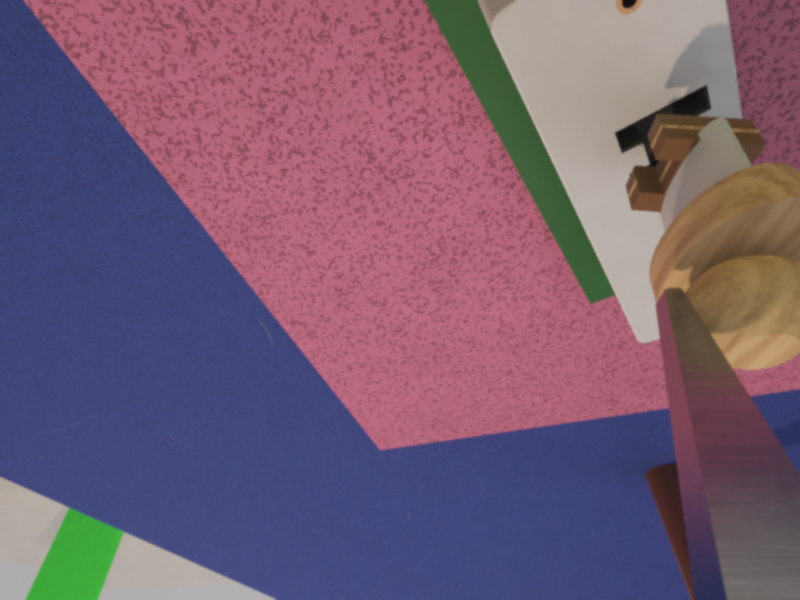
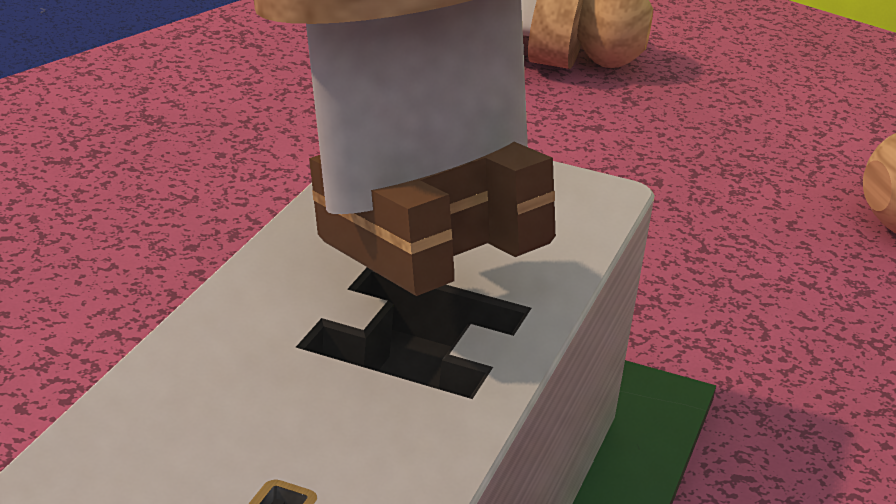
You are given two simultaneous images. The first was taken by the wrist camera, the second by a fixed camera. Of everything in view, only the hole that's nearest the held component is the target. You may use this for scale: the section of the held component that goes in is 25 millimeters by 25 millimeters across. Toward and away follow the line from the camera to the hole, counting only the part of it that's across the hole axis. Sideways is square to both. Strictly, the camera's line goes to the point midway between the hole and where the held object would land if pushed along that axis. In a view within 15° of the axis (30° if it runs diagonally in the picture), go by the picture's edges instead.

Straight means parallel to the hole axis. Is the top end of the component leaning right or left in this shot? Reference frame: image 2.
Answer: Left.

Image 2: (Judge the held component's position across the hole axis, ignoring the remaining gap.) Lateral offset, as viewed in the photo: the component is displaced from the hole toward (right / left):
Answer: Right

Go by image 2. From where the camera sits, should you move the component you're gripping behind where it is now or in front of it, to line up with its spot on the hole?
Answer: In front

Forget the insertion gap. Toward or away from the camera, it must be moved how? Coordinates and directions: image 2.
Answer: Toward the camera

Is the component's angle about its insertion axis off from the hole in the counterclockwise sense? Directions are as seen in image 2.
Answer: No.

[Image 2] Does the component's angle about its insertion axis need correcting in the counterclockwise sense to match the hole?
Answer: Yes.

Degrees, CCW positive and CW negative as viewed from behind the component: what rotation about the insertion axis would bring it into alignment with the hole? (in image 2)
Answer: 33°

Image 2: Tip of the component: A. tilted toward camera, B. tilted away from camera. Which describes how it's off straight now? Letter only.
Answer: A

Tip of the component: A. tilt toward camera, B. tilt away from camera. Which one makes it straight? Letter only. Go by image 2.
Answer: B

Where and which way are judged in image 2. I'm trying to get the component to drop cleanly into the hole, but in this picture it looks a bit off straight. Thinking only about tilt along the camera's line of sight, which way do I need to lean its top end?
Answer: Toward the camera
